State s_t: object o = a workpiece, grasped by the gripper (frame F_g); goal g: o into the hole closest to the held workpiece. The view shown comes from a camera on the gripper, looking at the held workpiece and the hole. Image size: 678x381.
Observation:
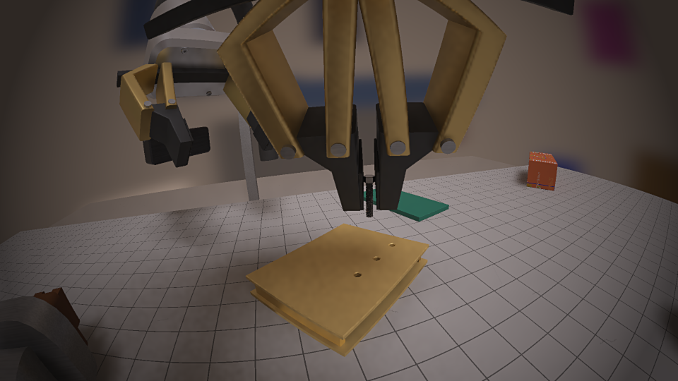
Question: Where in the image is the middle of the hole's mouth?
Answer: [357, 274]
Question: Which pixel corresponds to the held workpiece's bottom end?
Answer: [369, 216]
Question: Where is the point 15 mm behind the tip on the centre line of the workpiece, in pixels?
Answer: [369, 180]
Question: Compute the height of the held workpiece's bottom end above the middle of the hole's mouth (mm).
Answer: 28.6 mm
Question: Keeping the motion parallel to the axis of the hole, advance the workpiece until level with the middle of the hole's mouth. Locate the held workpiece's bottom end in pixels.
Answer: [370, 274]
